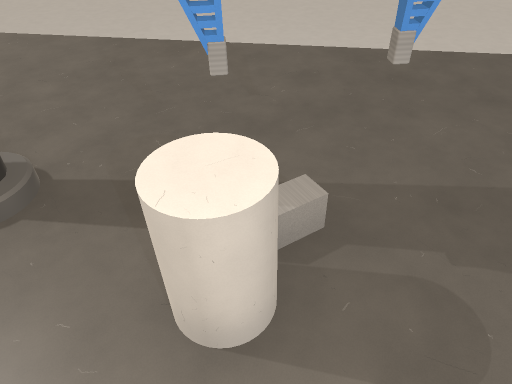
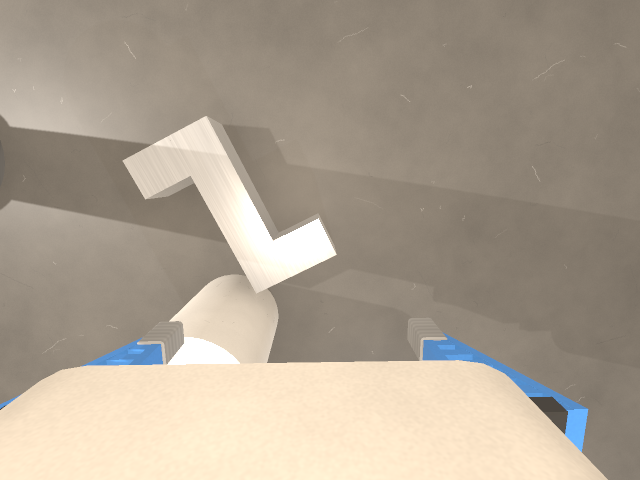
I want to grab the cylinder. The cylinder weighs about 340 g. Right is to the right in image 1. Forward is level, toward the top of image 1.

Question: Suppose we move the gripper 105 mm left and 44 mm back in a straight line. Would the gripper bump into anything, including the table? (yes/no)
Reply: no
